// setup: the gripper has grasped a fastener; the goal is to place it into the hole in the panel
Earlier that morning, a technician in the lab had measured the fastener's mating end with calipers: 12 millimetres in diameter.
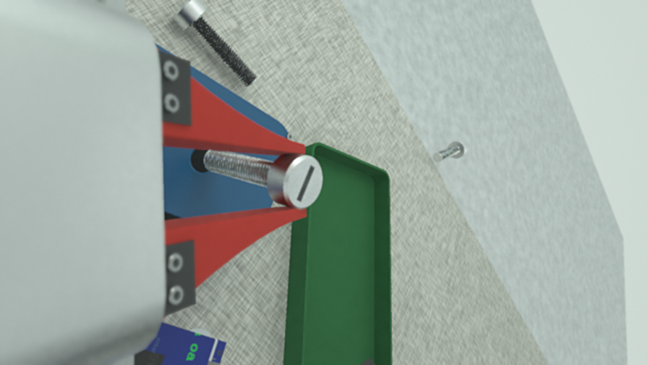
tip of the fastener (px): x=212, y=159
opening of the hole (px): x=203, y=160
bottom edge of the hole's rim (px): x=204, y=172
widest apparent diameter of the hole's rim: 26 px
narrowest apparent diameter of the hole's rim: 24 px
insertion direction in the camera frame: [-0.66, -0.03, 0.75]
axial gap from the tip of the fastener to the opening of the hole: 7.6 mm
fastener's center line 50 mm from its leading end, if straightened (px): x=266, y=158
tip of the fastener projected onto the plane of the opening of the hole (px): x=206, y=160
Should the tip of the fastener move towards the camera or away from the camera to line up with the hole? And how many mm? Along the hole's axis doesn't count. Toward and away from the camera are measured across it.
towards, 1.6 mm
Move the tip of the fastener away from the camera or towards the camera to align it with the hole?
towards
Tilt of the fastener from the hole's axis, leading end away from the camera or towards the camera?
towards
